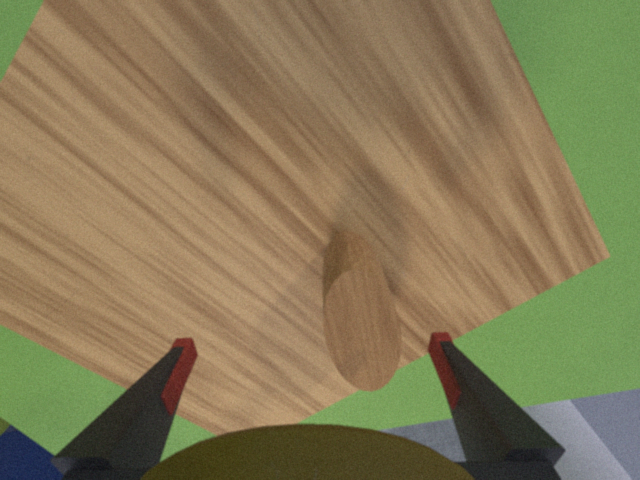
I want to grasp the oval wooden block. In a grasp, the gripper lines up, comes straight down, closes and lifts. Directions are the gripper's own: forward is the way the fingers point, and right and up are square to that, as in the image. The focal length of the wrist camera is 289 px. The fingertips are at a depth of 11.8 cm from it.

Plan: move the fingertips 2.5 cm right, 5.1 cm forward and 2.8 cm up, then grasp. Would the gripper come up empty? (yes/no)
yes
